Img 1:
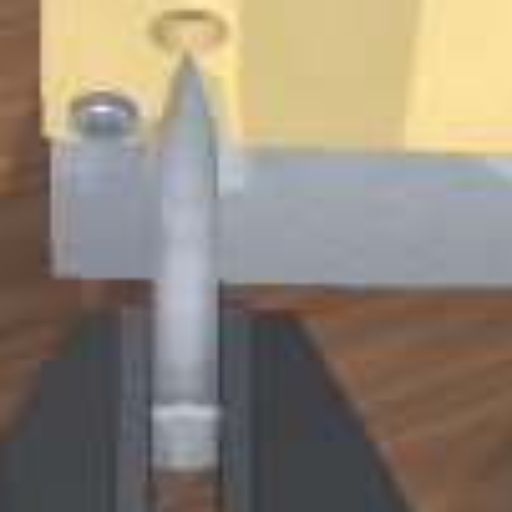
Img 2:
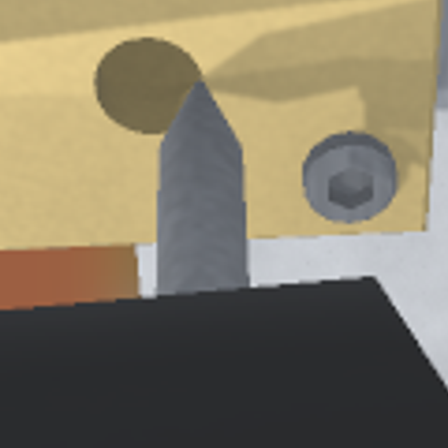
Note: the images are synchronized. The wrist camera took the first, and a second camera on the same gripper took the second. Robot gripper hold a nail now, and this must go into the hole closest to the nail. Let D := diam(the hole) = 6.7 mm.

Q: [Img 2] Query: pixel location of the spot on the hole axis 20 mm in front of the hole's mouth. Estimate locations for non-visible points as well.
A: (143, 304)
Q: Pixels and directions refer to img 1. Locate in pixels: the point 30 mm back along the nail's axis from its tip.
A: (185, 386)
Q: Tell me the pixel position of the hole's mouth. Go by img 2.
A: (149, 87)
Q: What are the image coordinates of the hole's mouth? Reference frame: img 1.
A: (188, 33)
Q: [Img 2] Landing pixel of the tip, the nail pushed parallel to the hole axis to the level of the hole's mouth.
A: (199, 84)
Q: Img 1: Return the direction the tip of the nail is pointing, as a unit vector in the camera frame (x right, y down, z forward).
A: [0.00, -0.75, 0.66]
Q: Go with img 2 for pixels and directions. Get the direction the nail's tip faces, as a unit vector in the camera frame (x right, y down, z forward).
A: [-0.07, -0.75, 0.66]
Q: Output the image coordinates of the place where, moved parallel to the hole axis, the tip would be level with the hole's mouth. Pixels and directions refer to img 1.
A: (187, 54)
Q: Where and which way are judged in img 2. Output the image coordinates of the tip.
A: (199, 86)
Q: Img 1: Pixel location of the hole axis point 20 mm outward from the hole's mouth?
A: (187, 247)
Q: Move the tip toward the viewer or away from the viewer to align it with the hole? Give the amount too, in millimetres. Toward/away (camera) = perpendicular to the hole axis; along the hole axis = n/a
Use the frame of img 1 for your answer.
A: Toward, 3.1 mm
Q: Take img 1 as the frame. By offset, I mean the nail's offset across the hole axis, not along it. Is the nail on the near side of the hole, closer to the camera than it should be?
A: No
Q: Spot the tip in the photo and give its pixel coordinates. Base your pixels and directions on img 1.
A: (187, 55)
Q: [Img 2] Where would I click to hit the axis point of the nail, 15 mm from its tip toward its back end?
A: (202, 241)
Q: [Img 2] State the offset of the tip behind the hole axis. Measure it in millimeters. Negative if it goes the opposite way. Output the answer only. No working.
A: -0.3
